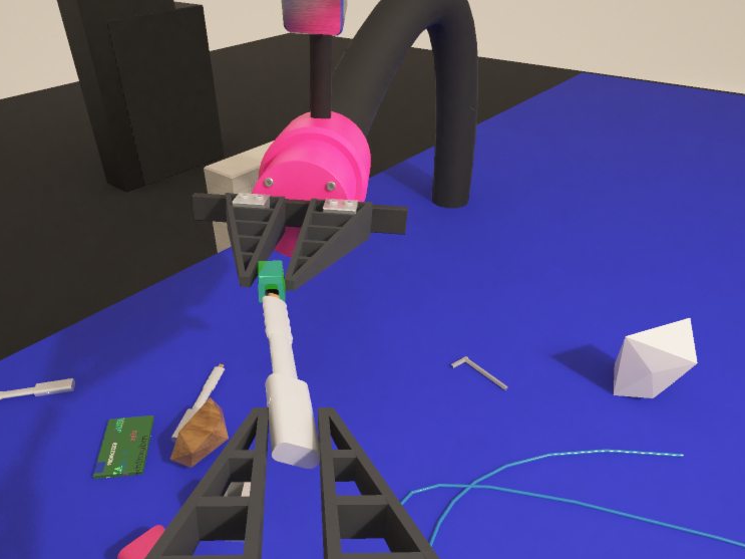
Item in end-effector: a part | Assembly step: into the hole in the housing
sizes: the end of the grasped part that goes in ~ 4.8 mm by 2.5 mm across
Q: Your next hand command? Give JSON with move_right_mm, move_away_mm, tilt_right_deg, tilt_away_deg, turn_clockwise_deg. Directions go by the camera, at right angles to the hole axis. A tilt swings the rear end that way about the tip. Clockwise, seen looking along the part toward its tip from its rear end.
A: {"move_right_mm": -0.5, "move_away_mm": 3.3, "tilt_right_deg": -1, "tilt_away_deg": 0, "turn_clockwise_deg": -24}
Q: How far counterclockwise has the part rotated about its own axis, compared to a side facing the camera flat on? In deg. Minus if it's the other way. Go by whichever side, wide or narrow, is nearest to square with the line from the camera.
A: -31
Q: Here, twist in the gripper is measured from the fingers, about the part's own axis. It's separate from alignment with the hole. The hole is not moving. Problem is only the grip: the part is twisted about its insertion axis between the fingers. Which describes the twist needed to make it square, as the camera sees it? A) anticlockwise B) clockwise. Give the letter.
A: A
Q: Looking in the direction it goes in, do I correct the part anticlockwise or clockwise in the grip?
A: anticlockwise
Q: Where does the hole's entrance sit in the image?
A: [271, 292]
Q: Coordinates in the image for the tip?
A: [273, 296]
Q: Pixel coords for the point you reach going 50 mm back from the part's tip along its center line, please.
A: [283, 367]
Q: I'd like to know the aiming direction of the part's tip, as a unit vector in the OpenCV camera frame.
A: [-0.14, -0.50, 0.85]
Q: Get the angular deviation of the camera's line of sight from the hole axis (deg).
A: 27 degrees
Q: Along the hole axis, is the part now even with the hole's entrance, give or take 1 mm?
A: no
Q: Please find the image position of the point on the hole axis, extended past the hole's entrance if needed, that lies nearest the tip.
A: [272, 304]
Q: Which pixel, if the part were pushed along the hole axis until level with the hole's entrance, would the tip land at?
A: [272, 285]
